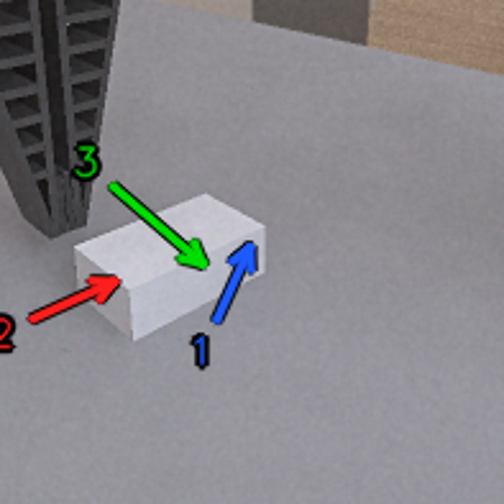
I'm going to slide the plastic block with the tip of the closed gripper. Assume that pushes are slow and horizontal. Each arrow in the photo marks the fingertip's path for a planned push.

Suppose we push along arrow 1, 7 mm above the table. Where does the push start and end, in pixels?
From [216, 320] to [250, 246]

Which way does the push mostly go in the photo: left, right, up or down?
up

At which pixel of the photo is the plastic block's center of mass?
[173, 259]

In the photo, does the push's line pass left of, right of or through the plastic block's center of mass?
Right of it

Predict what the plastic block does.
It slides, and turns counterclockwise by about 20° (seen from above).
